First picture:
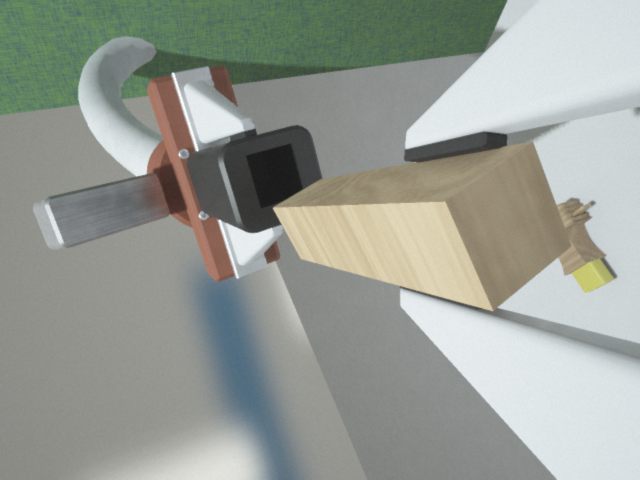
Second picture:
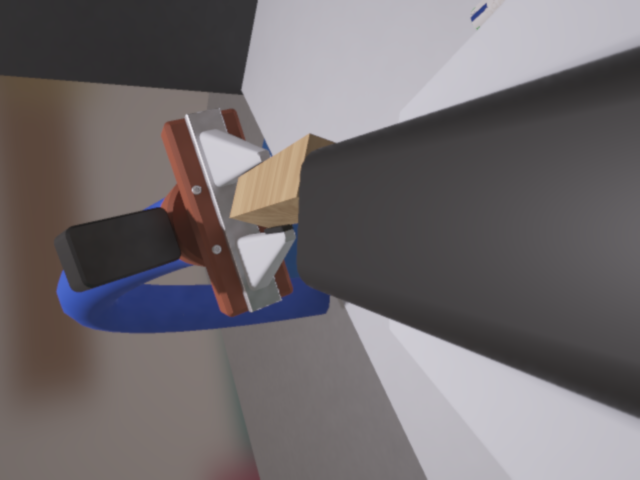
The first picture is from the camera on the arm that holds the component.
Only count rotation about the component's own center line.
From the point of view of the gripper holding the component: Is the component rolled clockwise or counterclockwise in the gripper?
Counterclockwise
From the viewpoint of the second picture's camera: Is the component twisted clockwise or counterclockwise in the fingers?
Clockwise
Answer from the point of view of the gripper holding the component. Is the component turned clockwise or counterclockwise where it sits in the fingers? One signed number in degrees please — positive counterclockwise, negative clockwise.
+31.2
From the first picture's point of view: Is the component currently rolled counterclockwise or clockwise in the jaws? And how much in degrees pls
31.2° counterclockwise
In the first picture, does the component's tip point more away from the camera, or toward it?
Away
